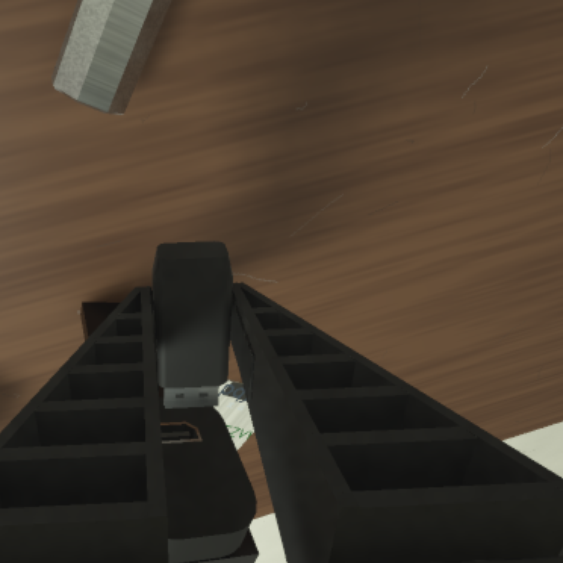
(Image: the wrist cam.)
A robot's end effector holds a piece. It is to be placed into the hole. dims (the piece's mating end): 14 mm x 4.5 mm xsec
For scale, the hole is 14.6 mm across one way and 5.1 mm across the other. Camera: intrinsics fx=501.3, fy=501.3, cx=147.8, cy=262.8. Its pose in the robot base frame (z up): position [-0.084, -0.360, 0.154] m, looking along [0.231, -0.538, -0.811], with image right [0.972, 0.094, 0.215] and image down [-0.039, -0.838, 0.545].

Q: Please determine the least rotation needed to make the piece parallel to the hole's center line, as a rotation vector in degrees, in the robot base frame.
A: [7, -1, -11]
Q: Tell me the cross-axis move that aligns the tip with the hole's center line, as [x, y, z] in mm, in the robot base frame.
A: [-4.4, 0.4, 2.4]
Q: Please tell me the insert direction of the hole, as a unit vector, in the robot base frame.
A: [-0.09, -1.00, 0.00]
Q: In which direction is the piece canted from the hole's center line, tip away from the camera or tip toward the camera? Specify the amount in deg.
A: 1° toward
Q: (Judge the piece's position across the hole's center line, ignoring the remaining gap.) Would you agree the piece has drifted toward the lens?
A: No
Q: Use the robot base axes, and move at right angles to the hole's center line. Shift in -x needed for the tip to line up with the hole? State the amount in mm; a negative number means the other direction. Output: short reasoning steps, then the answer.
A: Move right ≈ -2.7 mm, along [0.87, -0.07, 0.48]
Move away from the camera ≈ -4.2 mm, along [0.48, -0.04, -0.88]
x: -2.7 × 0.87 + -4.2 × 0.48 = -4.4 mm
=> 4.4
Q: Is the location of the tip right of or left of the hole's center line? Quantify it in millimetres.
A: 2.7 mm right
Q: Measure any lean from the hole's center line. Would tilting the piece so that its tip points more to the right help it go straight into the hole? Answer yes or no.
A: no
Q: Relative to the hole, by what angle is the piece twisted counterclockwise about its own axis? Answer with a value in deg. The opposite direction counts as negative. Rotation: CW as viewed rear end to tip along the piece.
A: -11
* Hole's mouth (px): (170, 432)
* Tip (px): (190, 402)
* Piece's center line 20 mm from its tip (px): (191, 340)
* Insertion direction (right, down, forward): [-0.18, 0.84, 0.52]
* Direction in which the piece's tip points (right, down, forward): [0.03, 0.89, 0.45]
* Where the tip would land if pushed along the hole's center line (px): (183, 424)
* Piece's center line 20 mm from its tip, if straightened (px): (208, 345)
